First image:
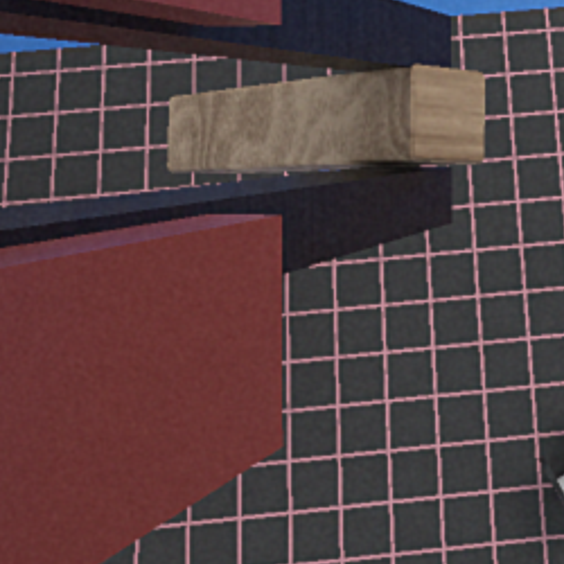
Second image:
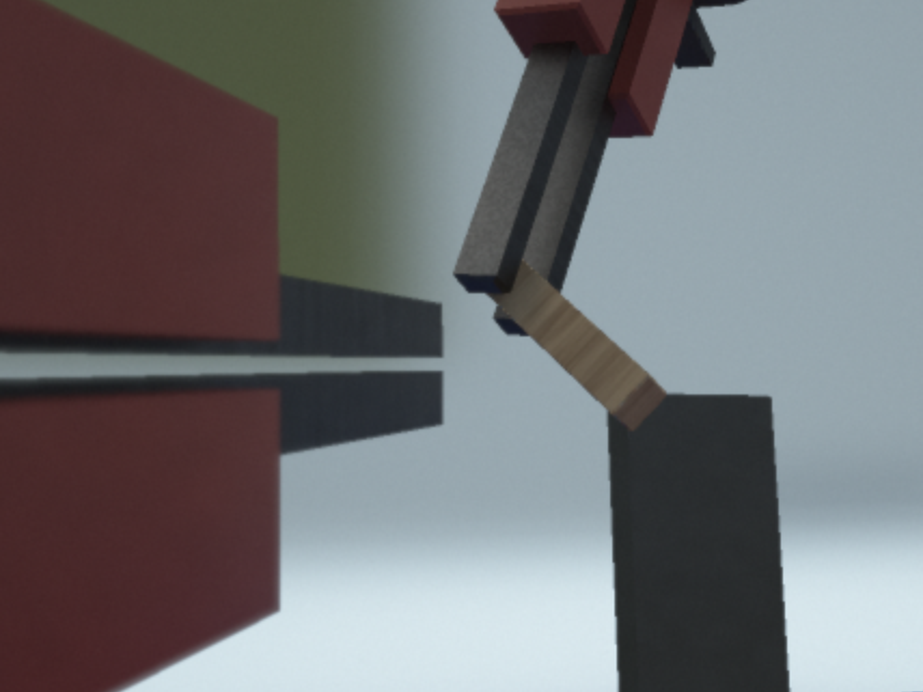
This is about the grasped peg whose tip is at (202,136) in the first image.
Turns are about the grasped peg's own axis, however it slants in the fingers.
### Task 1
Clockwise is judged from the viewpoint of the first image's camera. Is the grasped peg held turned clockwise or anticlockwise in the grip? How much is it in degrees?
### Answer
Clockwise, 4 degrees

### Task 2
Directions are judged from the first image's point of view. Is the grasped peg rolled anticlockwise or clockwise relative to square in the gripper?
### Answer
Clockwise
